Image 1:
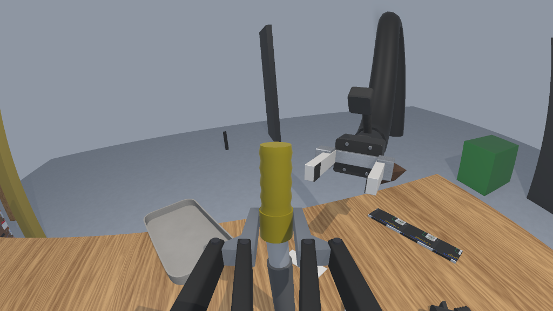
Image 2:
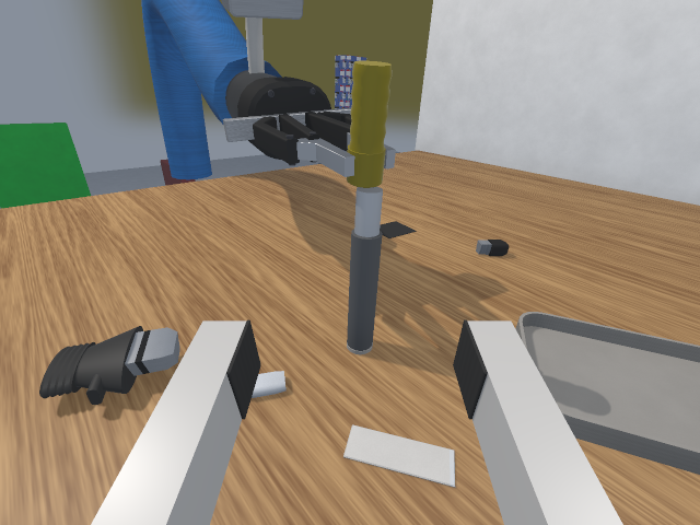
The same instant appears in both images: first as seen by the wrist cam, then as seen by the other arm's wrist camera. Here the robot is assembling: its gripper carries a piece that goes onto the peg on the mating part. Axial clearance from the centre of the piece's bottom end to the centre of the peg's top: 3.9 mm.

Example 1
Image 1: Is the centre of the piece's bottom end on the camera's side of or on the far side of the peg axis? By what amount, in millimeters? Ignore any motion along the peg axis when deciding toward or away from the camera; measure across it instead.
camera's side, 5.9 mm

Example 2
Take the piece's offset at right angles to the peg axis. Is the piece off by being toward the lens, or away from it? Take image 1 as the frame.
Toward the lens, 5.9 mm.

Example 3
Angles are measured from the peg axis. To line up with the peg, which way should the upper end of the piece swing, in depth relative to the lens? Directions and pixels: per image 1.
Toward the lens

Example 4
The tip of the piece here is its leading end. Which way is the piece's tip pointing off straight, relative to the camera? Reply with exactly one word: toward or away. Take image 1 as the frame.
toward

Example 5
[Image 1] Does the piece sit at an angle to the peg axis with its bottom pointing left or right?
left

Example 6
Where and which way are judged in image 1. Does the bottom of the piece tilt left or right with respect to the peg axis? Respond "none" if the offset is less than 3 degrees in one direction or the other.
left
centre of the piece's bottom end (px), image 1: [276, 234]
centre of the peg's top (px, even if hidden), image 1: [276, 233]
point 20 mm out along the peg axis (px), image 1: [274, 210]
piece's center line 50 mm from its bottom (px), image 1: [275, 163]
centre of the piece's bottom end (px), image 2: [364, 180]
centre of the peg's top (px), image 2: [369, 189]
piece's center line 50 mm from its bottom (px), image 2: [371, 88]
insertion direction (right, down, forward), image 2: [-0.05, 0.89, 0.46]
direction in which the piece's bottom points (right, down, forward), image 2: [-0.05, 0.80, 0.59]
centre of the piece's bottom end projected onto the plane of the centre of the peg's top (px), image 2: [364, 186]
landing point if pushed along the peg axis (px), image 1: [276, 239]
